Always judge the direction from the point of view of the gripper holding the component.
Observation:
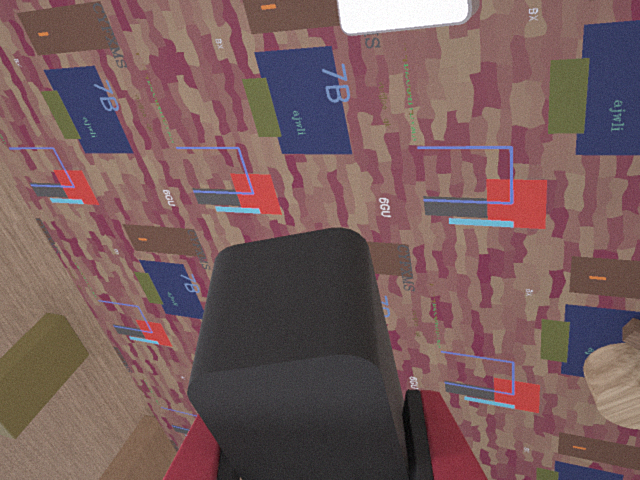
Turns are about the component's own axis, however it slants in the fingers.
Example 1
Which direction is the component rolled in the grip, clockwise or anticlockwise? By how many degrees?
anticlockwise, 13 degrees

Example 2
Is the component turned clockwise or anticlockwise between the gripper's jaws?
anticlockwise
